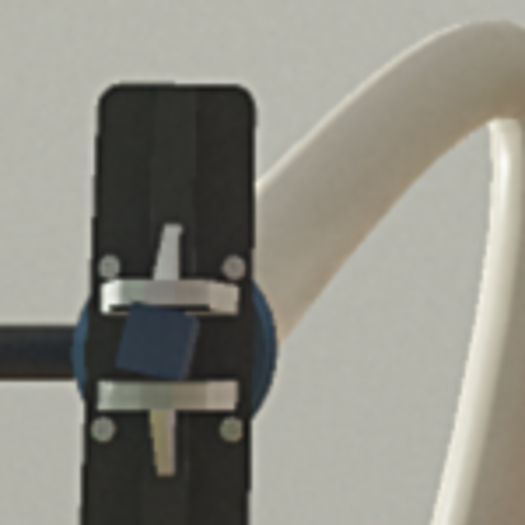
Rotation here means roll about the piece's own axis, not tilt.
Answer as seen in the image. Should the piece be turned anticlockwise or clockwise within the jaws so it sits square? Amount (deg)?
12.6° anticlockwise
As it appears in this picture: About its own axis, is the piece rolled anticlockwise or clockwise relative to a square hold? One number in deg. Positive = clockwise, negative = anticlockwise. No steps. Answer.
12.6
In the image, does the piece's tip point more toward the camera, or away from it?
toward
